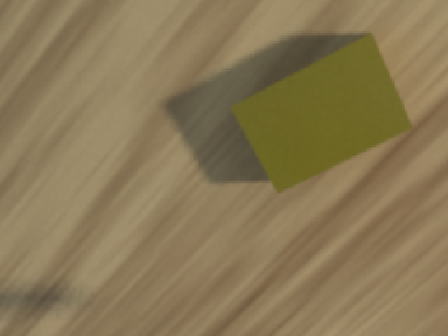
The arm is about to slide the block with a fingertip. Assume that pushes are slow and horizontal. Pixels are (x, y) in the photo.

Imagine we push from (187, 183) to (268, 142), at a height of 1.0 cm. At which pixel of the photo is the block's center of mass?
(324, 113)

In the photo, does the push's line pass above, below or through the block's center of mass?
Through it

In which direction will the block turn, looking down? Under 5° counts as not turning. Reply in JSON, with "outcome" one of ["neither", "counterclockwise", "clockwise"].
{"outcome": "neither"}
